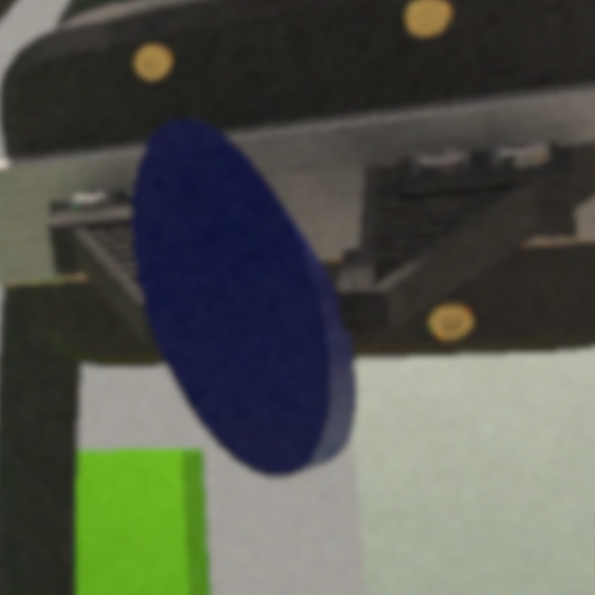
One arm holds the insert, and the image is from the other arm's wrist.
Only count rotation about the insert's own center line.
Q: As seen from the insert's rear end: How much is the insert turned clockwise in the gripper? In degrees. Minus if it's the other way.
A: 14

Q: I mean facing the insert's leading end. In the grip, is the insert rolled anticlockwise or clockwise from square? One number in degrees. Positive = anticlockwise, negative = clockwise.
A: 14

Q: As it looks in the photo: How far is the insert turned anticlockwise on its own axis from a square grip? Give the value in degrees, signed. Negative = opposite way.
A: 14
